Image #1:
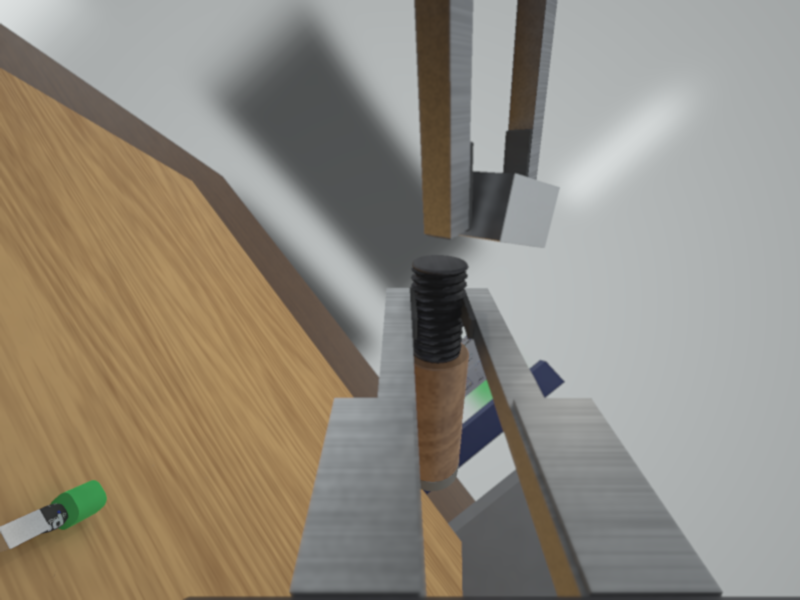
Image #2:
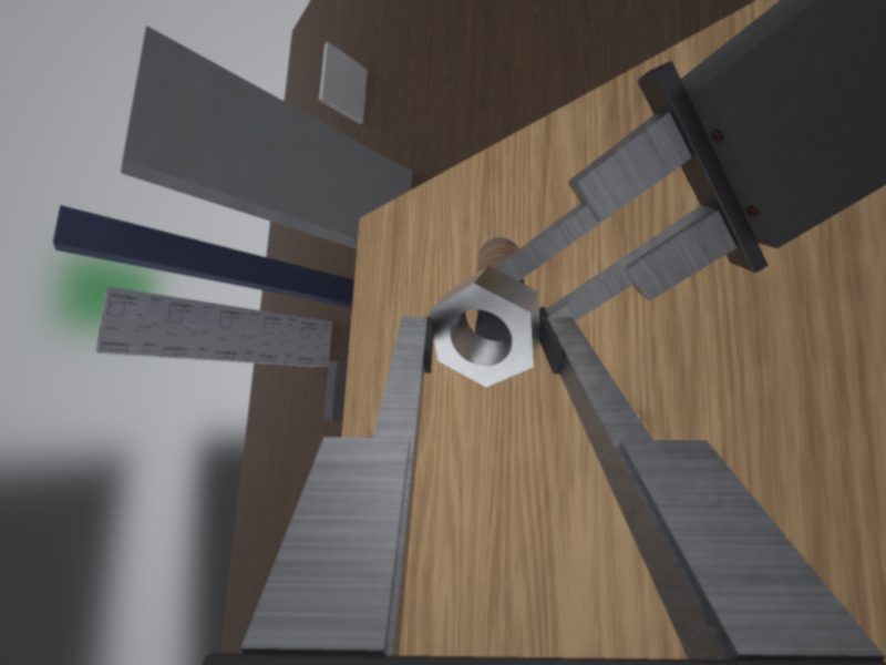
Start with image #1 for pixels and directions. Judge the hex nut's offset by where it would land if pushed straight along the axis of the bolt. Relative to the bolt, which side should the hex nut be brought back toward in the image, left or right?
Left
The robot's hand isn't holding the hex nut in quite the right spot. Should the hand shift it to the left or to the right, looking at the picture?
It should shift it to the left.
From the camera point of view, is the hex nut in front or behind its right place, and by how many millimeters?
In front, 4 mm
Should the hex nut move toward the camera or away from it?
away
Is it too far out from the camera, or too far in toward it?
Too far in toward the camera, 4 mm.
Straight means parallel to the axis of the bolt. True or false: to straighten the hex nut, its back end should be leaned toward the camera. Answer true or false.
true
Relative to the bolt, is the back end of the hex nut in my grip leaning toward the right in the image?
Yes
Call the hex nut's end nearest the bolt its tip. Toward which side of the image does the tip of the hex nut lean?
Left
